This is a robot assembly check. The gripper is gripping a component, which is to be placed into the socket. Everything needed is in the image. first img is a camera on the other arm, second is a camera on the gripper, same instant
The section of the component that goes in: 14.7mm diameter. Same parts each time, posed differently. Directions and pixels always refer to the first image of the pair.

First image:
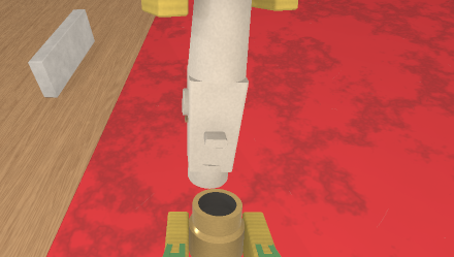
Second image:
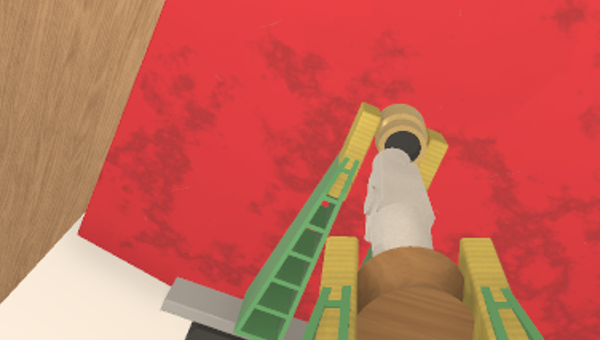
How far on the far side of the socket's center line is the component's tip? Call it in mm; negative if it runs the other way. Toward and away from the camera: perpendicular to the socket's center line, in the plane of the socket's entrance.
-2.9
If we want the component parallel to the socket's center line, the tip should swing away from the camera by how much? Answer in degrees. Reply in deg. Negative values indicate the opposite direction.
-3
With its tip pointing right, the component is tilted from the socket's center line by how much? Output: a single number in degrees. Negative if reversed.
-3
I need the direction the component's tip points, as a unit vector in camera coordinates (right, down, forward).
[-0.04, 0.90, 0.43]

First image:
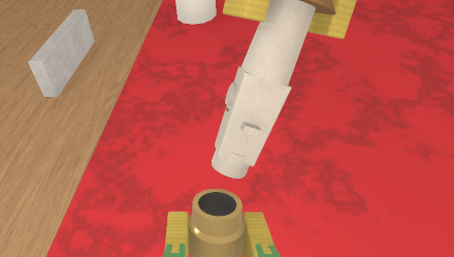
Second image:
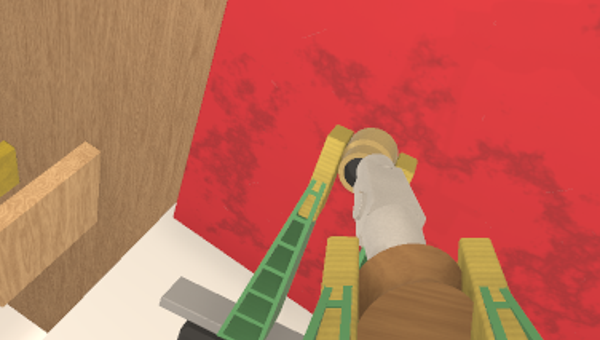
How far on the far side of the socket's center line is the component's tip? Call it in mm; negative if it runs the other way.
10.3
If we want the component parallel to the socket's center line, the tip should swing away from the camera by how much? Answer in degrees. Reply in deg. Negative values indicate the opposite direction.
9
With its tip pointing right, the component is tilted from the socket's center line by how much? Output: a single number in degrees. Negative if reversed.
-17
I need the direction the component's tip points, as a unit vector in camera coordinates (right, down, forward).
[-0.31, 0.92, 0.26]

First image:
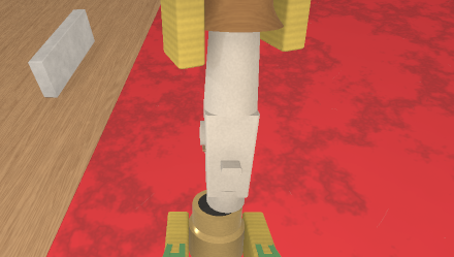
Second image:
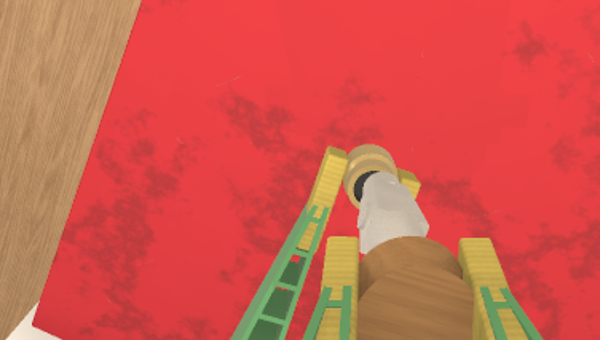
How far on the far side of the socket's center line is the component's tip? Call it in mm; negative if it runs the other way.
1.6
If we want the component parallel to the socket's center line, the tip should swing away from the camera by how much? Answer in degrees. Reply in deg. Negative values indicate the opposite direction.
0
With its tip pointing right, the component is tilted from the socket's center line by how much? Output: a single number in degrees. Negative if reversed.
0
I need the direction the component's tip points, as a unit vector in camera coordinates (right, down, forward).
[0.00, 0.92, 0.38]

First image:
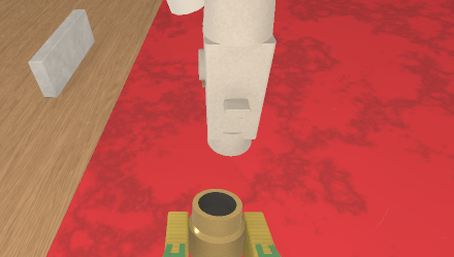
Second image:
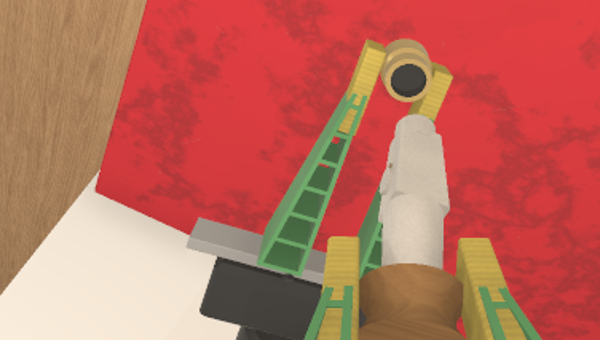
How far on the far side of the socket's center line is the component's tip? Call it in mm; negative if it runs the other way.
-6.0
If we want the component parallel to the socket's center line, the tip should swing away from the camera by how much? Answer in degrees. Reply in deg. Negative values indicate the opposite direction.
-15
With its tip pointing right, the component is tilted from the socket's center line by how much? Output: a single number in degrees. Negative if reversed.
-1
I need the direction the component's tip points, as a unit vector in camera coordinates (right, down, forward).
[0.03, 0.80, 0.60]
